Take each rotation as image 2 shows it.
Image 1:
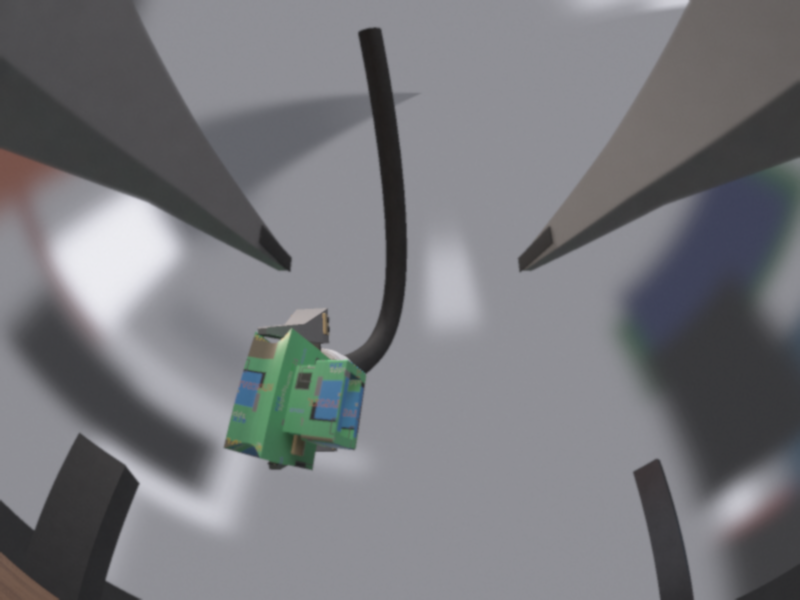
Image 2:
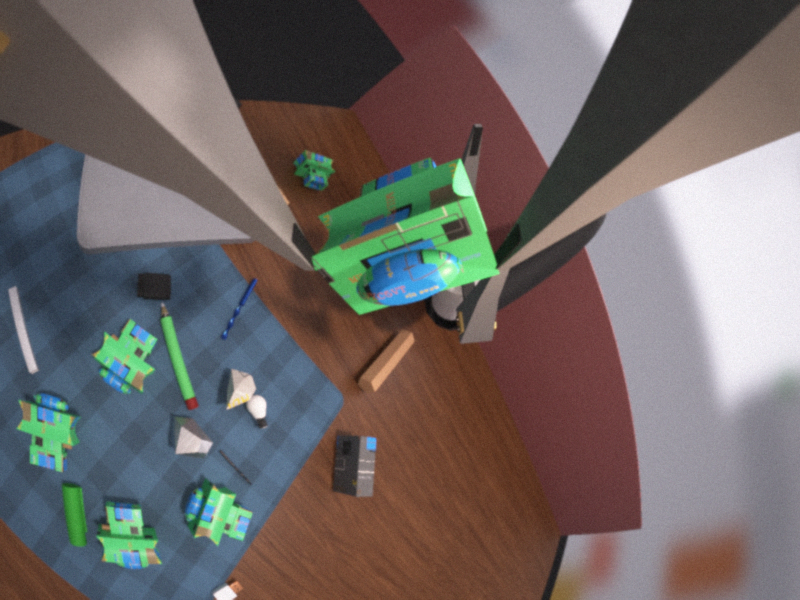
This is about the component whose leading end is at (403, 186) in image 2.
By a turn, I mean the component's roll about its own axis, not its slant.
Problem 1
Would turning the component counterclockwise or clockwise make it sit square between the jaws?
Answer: clockwise
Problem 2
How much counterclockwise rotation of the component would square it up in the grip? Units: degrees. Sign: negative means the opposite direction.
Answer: -25
